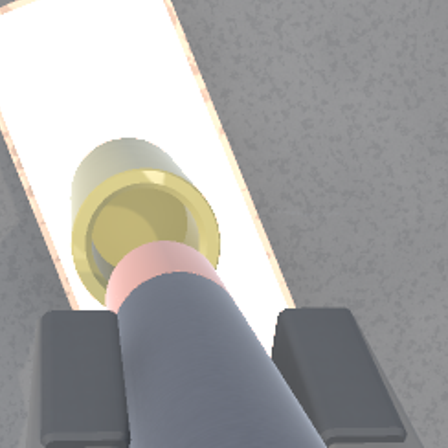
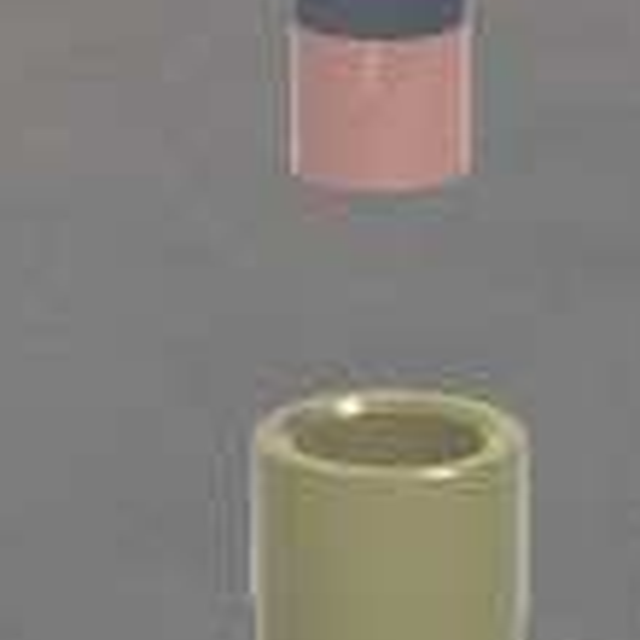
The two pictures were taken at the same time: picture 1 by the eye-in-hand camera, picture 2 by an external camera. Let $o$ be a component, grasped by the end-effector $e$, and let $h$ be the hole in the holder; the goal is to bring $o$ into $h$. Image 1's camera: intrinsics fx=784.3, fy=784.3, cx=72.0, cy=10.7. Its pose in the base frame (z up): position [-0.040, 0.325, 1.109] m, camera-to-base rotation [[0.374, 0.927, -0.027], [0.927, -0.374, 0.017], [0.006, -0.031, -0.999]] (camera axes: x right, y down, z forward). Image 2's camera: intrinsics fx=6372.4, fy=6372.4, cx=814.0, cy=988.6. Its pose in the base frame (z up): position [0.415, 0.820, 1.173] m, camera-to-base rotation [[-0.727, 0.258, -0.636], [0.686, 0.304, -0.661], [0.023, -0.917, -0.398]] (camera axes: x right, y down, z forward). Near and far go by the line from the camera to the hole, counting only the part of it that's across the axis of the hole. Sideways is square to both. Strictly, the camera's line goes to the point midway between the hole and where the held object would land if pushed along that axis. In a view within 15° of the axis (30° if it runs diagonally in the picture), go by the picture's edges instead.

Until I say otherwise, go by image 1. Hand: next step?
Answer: It's lined up and straight, so guide it straight in.
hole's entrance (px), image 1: (146, 244)
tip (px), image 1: (164, 299)
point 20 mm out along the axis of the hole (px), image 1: (158, 275)
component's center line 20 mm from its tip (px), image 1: (183, 351)
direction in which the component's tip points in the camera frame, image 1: [-0.01, 0.03, 1.00]
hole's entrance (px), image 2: (389, 432)
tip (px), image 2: (379, 169)
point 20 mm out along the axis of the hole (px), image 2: (388, 250)
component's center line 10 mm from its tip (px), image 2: (379, 76)
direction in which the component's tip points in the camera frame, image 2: [-0.02, 0.92, 0.40]
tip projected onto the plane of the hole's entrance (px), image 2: (380, 432)
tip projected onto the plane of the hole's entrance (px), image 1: (145, 248)
